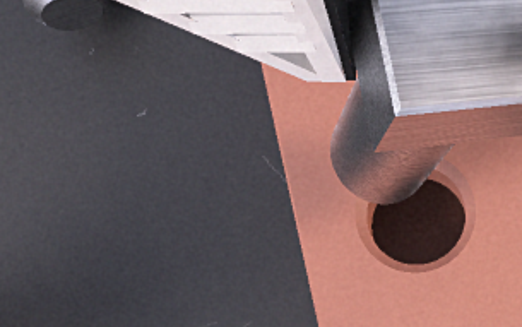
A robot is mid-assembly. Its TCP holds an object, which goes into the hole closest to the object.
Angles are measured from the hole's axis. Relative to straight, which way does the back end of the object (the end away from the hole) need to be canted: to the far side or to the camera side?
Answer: Far side
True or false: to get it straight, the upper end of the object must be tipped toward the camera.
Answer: False
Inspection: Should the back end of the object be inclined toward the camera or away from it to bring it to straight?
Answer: The back end should be inclined 6° away from the camera.
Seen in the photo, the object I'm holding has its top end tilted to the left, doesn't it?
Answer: No
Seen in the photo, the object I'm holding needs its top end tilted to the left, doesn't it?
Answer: Yes
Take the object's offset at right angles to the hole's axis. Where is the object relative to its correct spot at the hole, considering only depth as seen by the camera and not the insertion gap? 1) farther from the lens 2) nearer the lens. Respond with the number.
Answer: 1
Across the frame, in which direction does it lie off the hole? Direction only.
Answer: left
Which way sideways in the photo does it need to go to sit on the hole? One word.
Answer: right
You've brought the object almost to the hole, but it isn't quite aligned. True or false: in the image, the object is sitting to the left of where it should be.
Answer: True
